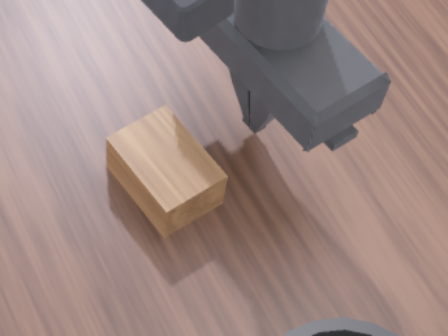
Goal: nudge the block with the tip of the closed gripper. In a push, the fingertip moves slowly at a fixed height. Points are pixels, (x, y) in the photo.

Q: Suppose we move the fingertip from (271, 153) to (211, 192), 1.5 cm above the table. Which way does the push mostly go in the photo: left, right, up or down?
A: left

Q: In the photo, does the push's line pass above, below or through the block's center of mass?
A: Below it

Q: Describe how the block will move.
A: It slides, and turns clockwise by about 15° (seen from above).
